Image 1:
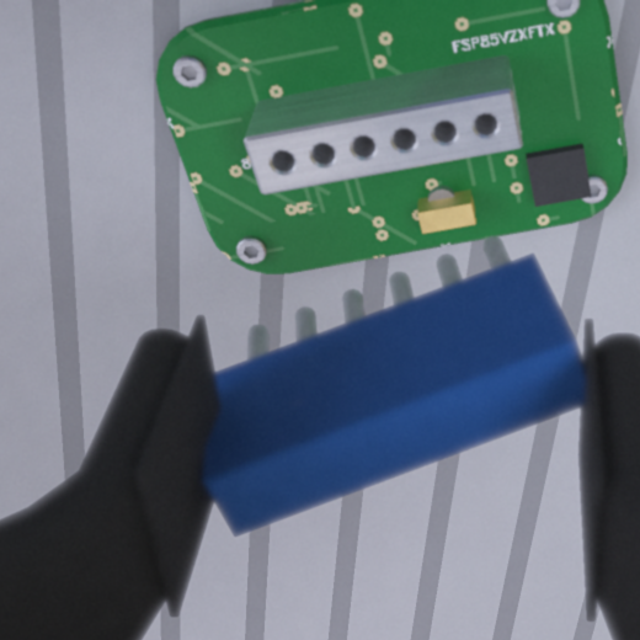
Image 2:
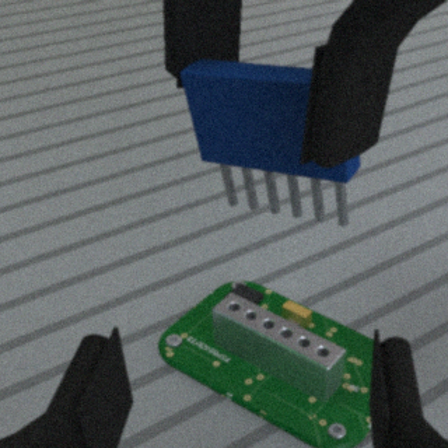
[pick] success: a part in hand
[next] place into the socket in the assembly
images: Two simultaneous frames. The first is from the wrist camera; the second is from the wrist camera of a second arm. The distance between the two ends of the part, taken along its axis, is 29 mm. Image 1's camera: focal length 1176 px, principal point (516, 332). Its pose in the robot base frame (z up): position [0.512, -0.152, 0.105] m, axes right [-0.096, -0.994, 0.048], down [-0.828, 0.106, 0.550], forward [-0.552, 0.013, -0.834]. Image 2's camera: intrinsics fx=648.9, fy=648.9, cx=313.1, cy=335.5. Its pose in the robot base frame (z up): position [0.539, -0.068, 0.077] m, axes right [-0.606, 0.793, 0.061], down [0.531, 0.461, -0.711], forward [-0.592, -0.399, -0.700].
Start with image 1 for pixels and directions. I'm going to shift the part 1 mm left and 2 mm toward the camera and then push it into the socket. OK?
Not yet. Swing the part's rear end 7 degrees left and 7 degrees away from the camera, pivoting on its leading end. Roll it 7 degrees clockwise, as seen from its rear end. Then make that move, and push it straight in.
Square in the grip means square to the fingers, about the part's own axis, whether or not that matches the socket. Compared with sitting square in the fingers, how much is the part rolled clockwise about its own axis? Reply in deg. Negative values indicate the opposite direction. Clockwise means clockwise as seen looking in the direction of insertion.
-18
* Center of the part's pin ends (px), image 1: (376, 289)
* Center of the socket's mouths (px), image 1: (384, 144)
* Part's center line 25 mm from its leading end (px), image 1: (398, 417)
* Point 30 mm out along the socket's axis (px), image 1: (370, 267)
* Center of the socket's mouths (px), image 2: (277, 328)
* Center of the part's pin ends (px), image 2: (286, 213)
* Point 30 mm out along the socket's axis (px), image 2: (280, 221)
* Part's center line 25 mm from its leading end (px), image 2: (267, 92)
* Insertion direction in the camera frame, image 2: [-0.06, 0.71, 0.70]
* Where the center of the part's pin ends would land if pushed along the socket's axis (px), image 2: (282, 322)
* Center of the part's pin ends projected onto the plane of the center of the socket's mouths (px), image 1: (389, 159)
